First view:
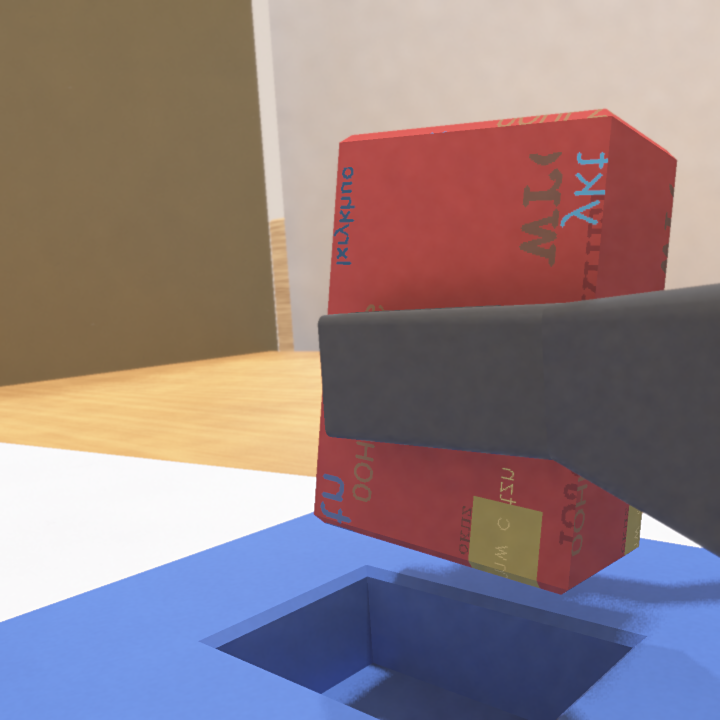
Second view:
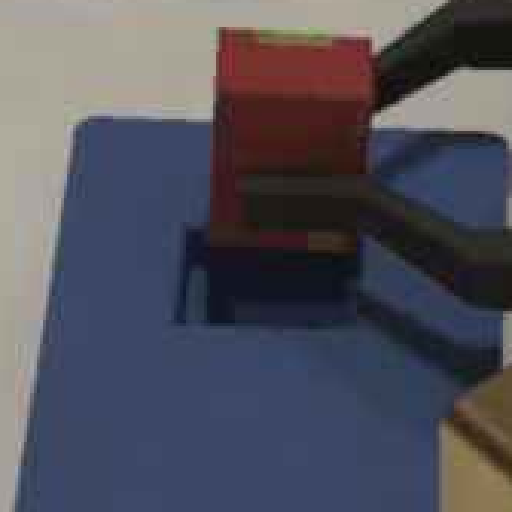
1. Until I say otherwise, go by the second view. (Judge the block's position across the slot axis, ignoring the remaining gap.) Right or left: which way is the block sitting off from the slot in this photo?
right
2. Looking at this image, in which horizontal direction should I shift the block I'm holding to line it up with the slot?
To the left.
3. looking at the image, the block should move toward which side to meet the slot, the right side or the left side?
the left side
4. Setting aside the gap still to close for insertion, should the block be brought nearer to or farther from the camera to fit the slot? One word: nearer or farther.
nearer
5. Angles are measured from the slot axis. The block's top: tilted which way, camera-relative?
Away from the camera.
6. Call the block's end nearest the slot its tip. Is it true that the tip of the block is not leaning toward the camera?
No
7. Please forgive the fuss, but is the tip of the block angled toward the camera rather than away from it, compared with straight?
Yes
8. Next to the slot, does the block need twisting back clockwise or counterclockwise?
clockwise
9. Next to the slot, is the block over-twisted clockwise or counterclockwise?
counterclockwise
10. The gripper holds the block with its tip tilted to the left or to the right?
The tip is tilted to the left.
